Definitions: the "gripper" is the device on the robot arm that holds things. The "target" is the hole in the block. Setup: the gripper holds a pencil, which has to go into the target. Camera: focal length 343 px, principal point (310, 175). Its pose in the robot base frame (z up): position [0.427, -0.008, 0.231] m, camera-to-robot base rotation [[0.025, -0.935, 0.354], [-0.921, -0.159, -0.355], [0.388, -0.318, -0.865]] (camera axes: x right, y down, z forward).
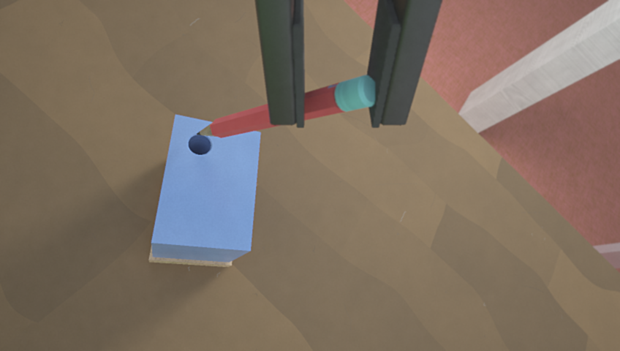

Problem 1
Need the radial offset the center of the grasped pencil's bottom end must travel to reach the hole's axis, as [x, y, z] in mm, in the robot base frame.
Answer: [-2.4, -2.1, 0.0]

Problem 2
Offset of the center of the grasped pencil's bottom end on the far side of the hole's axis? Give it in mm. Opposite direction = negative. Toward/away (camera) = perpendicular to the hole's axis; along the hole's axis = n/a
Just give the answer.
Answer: 2

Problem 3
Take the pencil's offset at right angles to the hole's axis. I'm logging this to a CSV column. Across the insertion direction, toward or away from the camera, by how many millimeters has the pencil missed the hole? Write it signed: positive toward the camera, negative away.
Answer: -2

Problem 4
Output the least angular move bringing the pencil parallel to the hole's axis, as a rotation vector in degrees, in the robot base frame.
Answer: [-23, 12, 0]

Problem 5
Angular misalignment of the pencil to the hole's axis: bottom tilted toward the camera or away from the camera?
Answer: Away

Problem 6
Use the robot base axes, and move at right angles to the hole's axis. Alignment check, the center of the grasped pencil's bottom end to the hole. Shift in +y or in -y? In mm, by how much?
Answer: -y, 2 mm

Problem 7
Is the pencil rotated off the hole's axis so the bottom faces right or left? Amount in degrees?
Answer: Left, 24°

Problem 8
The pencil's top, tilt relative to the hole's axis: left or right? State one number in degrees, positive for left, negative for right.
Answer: -24
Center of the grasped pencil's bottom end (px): (197, 133)
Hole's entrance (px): (199, 144)
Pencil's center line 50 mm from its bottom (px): (259, 118)
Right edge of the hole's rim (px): (211, 147)
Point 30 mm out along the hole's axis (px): (207, 116)
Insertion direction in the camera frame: [-0.39, 0.32, 0.87]
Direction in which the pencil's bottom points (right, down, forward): [-0.70, 0.03, 0.71]
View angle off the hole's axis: 24°
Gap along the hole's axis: 6 mm
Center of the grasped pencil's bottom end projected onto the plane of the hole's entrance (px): (196, 139)
